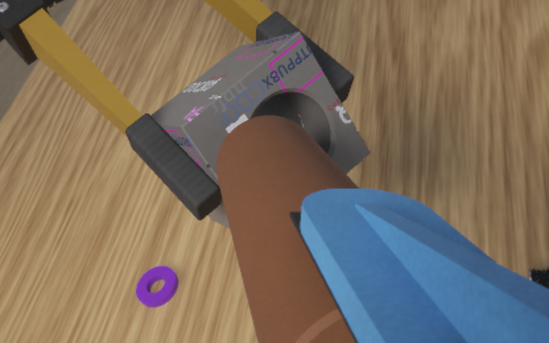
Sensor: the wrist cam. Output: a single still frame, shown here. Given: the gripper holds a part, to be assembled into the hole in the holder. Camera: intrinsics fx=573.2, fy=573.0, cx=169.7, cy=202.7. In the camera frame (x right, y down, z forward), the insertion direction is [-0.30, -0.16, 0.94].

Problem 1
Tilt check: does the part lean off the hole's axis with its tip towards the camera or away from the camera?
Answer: Away
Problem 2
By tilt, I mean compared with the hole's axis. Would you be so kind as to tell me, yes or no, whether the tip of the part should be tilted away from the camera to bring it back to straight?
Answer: No
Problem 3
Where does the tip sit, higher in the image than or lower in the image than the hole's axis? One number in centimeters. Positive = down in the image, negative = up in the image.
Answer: 0.9
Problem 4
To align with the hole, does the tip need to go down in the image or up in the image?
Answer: Up
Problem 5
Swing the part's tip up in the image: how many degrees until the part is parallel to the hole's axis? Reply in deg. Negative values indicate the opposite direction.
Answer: -14
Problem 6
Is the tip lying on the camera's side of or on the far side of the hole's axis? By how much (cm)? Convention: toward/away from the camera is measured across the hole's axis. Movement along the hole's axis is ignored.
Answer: 1.3 cm to the camera's side
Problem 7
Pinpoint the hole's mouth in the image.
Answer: (291, 139)
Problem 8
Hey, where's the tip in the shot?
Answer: (266, 165)
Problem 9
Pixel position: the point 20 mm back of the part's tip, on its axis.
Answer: (278, 186)
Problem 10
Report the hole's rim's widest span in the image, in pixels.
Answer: 96
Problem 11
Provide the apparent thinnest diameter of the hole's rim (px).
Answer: 83
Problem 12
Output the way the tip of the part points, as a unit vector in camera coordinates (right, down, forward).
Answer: [0.00, -0.35, 0.94]
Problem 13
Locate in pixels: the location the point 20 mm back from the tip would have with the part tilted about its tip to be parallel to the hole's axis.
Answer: (300, 172)
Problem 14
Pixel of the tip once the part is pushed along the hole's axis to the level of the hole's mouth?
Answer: (252, 162)
